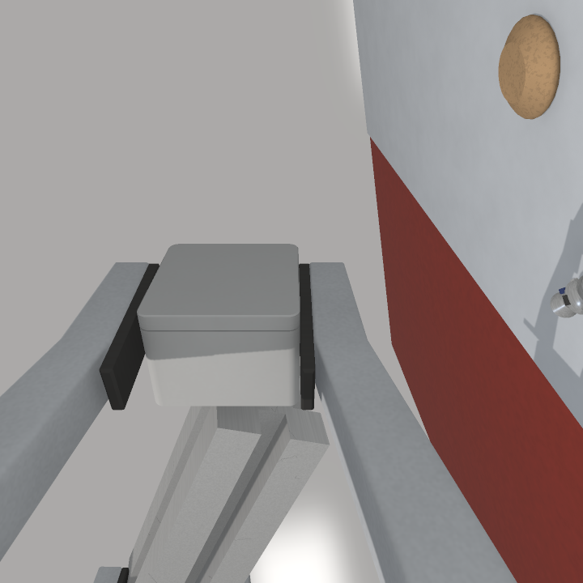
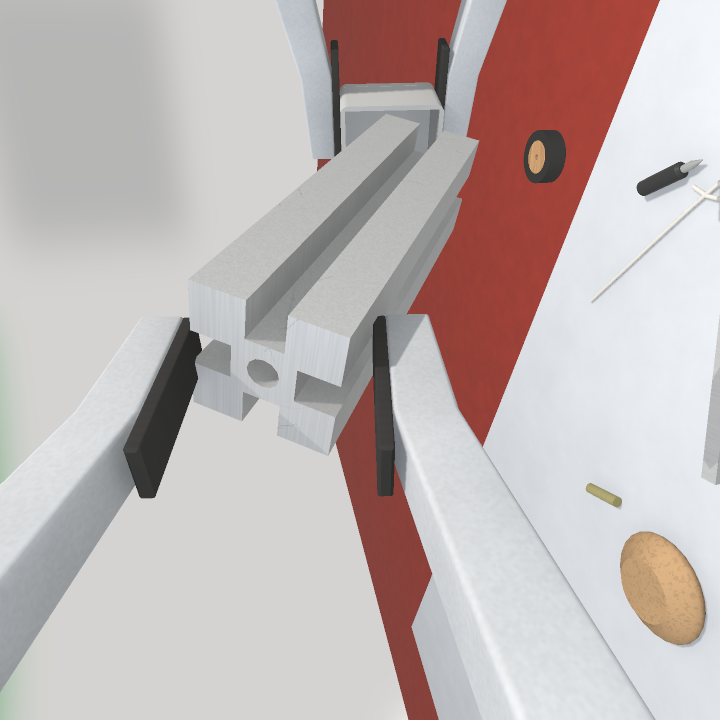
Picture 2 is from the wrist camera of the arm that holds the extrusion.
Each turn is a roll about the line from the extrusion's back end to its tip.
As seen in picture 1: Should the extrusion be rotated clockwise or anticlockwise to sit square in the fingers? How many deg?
Clockwise, 10°
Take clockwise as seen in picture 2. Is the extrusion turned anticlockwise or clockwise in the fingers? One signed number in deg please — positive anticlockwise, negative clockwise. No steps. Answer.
-10
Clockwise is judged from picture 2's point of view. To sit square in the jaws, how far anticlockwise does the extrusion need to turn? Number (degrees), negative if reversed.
10
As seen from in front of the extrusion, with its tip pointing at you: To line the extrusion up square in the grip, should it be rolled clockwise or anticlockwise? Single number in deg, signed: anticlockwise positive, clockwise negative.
-10
